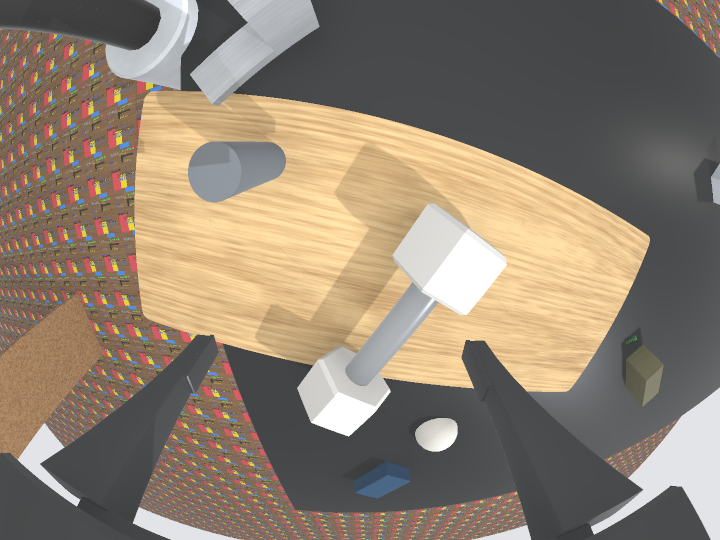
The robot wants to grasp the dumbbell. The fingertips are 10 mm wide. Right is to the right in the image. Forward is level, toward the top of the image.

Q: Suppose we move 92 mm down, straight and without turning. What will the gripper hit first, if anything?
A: The dumbbell
